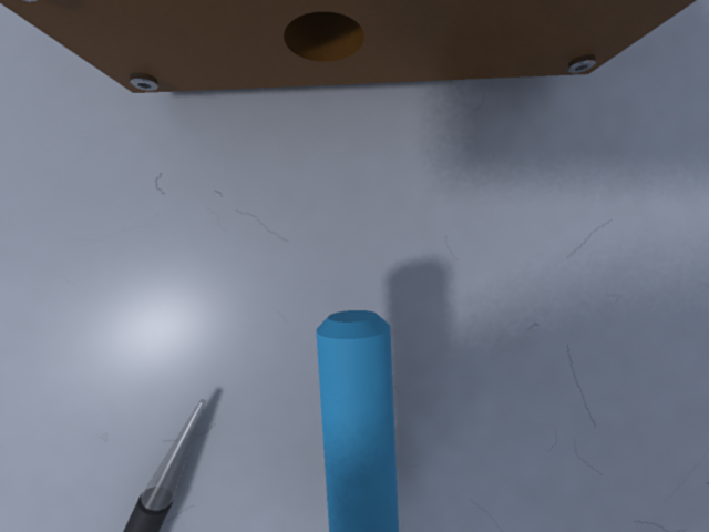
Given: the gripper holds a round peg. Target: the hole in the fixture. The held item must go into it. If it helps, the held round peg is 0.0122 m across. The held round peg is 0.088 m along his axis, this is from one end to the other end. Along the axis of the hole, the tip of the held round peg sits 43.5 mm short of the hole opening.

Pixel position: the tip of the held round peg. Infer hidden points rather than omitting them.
(352, 315)
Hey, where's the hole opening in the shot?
(324, 39)
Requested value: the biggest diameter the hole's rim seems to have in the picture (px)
81
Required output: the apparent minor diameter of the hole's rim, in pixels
50
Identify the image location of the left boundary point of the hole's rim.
(284, 40)
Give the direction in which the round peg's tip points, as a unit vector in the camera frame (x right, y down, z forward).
[-0.05, -0.99, -0.10]
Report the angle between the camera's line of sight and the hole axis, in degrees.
60
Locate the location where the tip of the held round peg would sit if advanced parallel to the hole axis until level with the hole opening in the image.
(337, 34)
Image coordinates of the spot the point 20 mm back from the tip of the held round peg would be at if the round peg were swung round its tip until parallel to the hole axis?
(358, 430)
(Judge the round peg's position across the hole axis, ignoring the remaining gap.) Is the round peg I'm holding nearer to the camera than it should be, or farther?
It's nearer than it should be.
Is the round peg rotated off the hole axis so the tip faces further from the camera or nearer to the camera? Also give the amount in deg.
0 deg
